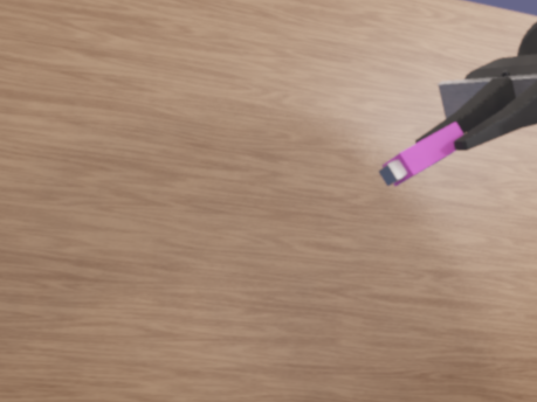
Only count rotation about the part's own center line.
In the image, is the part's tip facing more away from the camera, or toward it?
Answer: toward

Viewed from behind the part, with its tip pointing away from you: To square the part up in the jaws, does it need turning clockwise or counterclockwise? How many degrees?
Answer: 26° counterclockwise

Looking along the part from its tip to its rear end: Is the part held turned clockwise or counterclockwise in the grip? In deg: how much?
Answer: 26° counterclockwise

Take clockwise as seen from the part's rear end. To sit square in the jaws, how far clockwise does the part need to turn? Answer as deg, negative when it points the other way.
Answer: -26
